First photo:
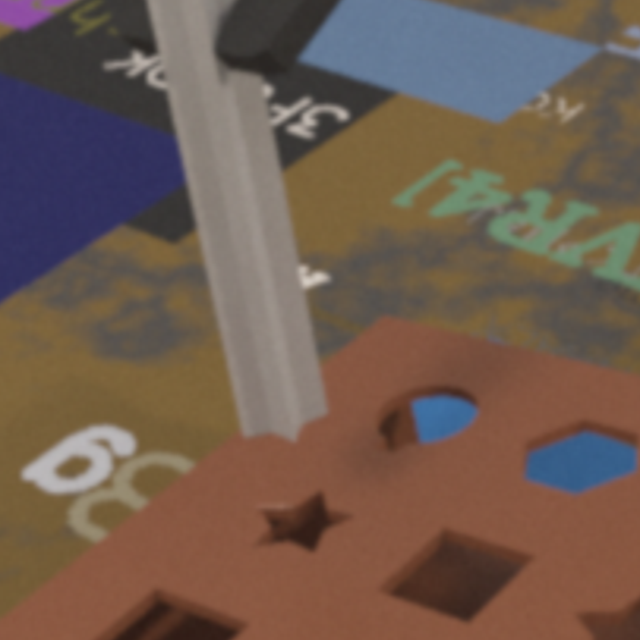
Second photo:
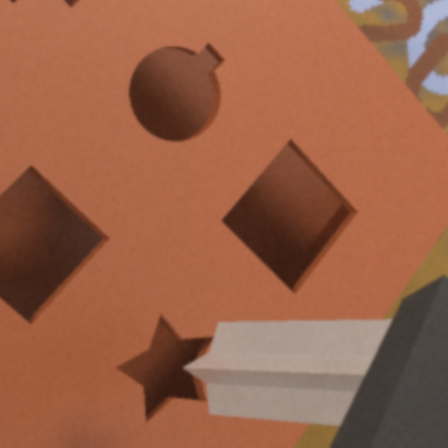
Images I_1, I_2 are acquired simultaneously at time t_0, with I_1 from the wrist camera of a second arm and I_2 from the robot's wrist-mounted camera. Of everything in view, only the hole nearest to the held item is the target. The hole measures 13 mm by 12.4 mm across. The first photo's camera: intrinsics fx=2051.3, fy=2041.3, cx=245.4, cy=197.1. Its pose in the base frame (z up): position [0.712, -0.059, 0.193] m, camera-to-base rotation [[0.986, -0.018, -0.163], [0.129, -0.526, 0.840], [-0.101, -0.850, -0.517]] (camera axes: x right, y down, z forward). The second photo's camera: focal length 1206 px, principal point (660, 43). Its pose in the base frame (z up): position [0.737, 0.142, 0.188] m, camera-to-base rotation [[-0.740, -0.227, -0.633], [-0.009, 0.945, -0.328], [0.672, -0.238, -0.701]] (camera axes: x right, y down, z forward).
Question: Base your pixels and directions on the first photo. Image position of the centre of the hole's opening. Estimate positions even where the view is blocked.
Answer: (300, 521)
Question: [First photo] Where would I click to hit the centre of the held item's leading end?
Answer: (283, 420)
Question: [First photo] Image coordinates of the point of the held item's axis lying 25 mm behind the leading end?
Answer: (245, 238)
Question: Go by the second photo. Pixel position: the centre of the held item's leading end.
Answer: (225, 367)
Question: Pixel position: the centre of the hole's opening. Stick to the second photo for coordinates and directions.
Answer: (170, 368)
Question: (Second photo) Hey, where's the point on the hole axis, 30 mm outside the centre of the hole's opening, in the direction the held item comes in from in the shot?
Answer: (304, 380)
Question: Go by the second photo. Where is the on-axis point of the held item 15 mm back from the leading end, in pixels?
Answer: (293, 370)
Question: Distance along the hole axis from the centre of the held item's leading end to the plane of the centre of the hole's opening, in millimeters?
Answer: 15.1 mm
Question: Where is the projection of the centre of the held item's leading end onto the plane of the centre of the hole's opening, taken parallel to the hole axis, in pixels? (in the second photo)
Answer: (162, 362)
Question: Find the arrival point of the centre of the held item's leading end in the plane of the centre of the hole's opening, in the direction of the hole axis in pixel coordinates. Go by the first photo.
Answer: (308, 524)
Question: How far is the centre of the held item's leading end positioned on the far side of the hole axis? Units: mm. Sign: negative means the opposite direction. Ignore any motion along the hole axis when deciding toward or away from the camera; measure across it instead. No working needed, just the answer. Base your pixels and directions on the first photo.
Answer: -1.0
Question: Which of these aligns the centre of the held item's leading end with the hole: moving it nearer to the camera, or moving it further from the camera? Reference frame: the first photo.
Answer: further
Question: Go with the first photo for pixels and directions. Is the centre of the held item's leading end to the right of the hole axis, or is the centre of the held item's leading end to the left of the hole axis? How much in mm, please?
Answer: 0.9 mm right
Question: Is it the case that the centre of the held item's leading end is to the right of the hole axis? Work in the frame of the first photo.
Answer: yes
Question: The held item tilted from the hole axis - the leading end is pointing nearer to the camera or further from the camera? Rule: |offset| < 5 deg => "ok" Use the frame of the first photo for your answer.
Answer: ok
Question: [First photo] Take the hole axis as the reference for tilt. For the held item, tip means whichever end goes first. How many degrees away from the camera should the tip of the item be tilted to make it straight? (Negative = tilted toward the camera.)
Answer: -2°
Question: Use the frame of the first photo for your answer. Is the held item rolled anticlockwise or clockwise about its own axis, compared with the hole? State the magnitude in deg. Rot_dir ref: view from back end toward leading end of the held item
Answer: 1 deg anticlockwise
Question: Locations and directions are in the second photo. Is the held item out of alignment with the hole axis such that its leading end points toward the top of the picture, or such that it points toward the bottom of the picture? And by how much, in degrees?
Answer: 1 deg down
